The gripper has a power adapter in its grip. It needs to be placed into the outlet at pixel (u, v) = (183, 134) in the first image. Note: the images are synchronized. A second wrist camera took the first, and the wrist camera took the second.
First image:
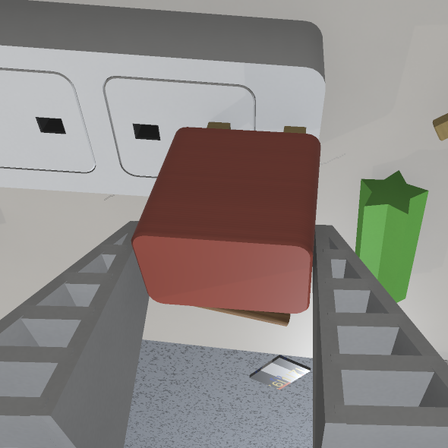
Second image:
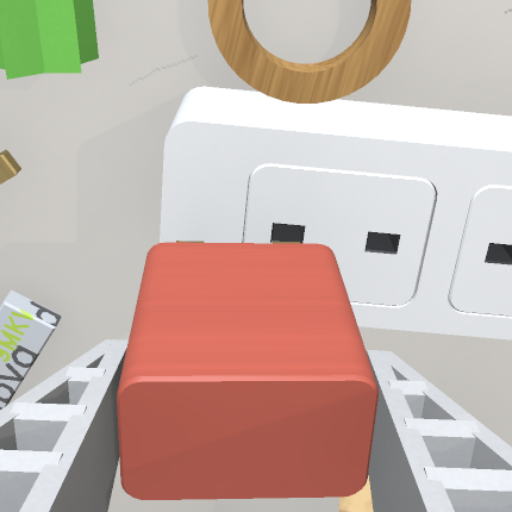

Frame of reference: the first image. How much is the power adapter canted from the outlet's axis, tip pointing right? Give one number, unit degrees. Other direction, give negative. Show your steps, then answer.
Tip at [257, 129]
50 mm back along its center line: [229, 253]
If it were straight, that would be at [244, 254]
The difference has a component of 14.3 px left
At about 4.45 px/mm, that's 14.3 / 4.45 = 3.2 mm
Its rear end leans asin(3.2 / 50) = 4° that way, so its tip points right
Answer: 4
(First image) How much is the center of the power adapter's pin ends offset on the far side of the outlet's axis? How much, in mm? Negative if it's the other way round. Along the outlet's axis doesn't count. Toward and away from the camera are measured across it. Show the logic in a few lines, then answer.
The first image: tip at [257, 129], outlet at [183, 134]
The second image: tip at [238, 247], outlet at [335, 238]
Let g be the gap along the axis, d the offset away from the first image's camera, and s the offset to the right in the first image
s ≈ 20.7 mm
In the first image it looks -8.1 mm out along the axis: 0.58 g + 0.81 d - 0.09 s = -8.1
In the second image it looks -2.2 mm out along the axis: 0.48 g - 0.76 d - 0.44 s = -2.2
Solving: g = 1.0 mm, d = -8.4 mm
Answer: -8.4
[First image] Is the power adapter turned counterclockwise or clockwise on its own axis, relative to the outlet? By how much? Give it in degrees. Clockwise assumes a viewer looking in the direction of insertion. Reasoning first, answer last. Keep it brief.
Across its tip, its midline runs from [209, 126] to [306, 132]
Matched to the outlet, that would run from [209, 124] to [305, 134]
So it's rolled about 3° counterclockwise
Answer: 3° counterclockwise
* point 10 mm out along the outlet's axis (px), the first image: [178, 154]
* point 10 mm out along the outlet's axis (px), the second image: [339, 261]
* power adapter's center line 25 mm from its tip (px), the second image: [241, 312]
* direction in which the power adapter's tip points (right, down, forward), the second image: [-0.05, -0.36, 0.93]
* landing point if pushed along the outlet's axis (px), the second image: [238, 245]
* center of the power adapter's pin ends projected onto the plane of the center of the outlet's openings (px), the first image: [257, 127]
